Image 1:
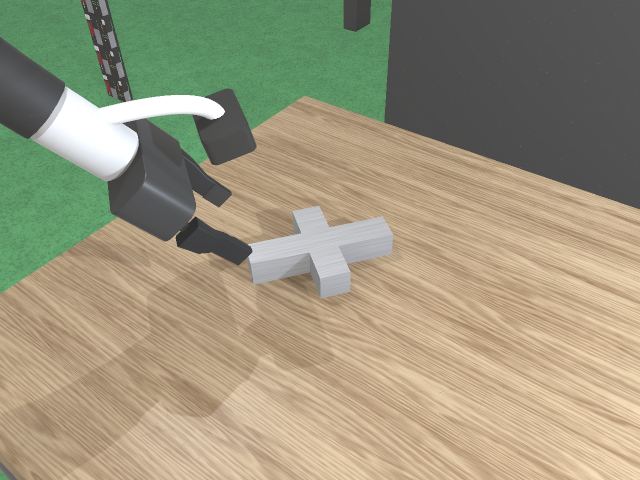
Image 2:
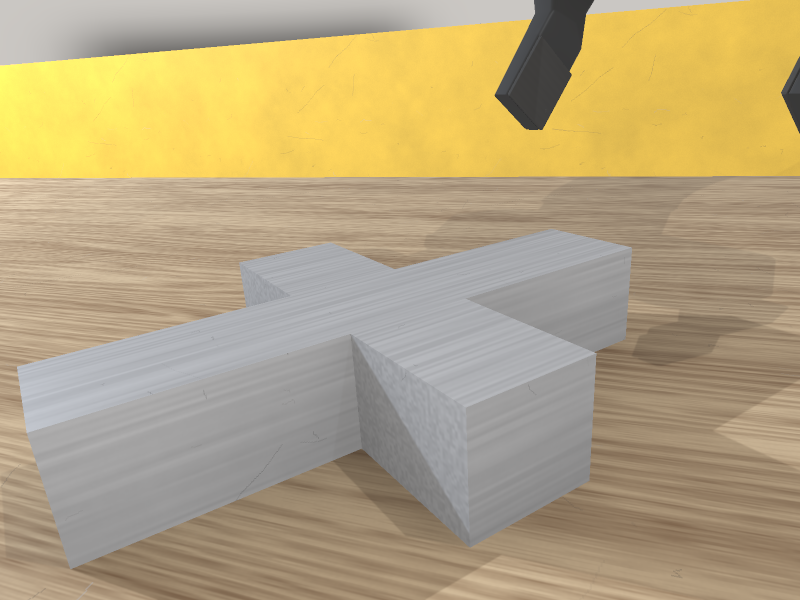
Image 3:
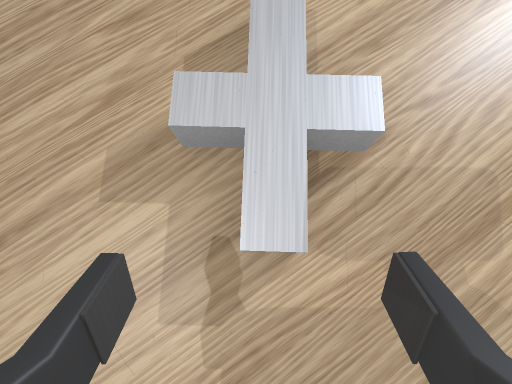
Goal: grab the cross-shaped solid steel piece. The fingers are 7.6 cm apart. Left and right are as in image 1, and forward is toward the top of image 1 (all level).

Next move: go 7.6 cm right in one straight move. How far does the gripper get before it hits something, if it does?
All the way
